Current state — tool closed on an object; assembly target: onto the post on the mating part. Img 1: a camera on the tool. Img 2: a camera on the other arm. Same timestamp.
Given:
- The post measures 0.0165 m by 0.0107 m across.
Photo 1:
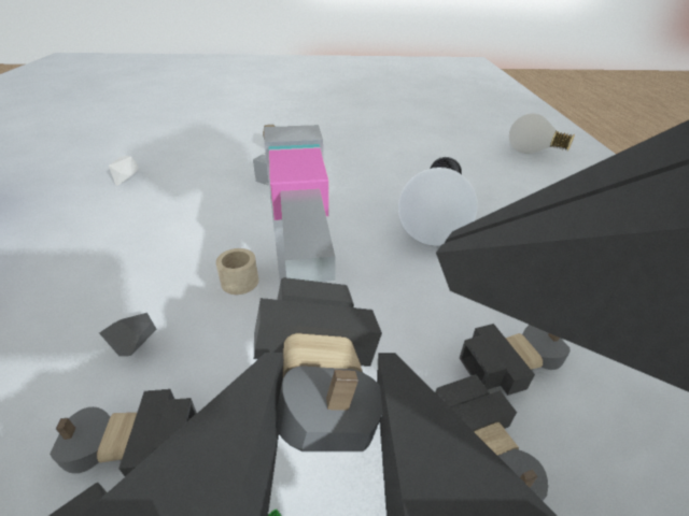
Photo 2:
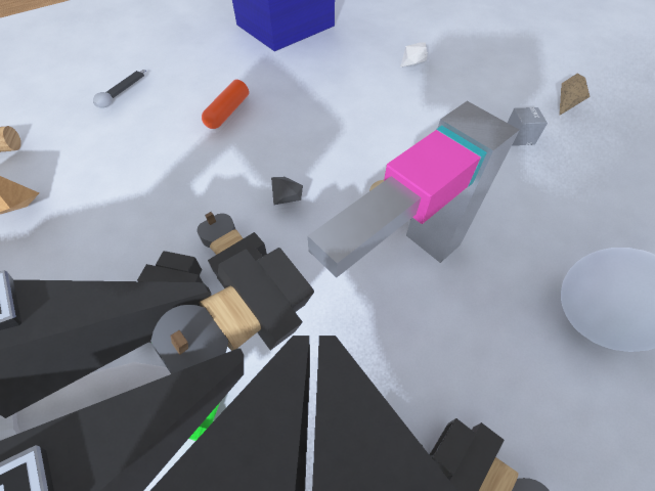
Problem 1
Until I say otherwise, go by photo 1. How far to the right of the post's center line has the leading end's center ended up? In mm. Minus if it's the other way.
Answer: -1.4
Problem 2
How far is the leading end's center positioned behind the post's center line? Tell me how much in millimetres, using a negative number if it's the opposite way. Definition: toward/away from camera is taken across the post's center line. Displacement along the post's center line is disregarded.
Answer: 0.9
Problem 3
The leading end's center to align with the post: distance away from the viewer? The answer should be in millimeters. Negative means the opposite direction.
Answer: -0.9
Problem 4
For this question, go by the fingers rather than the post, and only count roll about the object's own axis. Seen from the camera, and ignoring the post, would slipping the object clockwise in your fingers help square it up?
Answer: No
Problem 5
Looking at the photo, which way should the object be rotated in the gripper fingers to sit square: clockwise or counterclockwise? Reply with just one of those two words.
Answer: counterclockwise
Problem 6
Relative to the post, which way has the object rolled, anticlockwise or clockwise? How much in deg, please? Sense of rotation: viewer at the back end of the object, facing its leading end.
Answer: 15° clockwise
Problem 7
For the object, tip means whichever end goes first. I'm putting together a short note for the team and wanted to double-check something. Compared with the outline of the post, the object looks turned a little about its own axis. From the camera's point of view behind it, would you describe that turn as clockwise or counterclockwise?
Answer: Clockwise
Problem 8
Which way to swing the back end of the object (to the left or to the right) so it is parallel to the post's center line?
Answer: Left
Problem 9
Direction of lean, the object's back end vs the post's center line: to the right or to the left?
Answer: Right
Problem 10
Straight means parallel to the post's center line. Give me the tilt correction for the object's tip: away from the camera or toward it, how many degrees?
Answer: Toward the camera, 10°
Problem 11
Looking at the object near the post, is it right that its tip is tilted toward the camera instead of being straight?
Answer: No
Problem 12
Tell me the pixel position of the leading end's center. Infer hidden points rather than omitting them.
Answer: (310, 301)
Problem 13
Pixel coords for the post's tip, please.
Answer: (310, 270)
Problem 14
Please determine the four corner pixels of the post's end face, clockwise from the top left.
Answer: (285, 260), (335, 256), (335, 280), (287, 284)
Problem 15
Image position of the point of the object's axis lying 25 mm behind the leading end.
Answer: (320, 355)
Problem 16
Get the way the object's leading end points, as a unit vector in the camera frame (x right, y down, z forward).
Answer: [-0.17, -0.47, 0.87]
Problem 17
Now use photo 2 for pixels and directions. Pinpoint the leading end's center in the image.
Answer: (292, 276)
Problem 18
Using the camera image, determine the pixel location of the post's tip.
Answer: (322, 257)
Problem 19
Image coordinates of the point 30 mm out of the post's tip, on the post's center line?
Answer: (258, 305)
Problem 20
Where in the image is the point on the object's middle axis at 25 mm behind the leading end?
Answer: (235, 313)
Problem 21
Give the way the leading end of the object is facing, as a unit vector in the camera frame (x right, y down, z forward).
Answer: [0.72, -0.46, 0.52]
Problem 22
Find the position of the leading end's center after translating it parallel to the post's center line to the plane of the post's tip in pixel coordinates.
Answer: (319, 256)
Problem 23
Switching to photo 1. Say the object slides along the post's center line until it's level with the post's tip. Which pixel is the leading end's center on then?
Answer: (307, 273)
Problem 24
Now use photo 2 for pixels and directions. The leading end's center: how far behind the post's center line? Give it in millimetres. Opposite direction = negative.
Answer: 1.5
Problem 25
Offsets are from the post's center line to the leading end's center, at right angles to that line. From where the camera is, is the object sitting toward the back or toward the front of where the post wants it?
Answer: back
